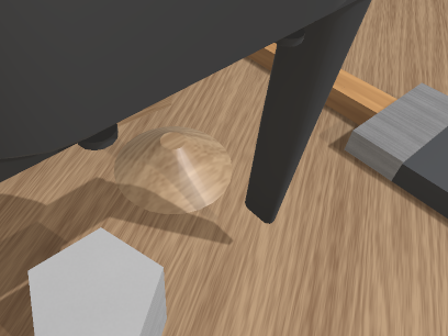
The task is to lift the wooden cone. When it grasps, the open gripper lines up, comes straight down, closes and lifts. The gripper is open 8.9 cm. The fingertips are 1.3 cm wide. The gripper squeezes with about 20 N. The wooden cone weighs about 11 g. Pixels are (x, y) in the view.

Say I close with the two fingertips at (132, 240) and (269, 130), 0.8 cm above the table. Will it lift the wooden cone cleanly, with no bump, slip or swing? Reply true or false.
false
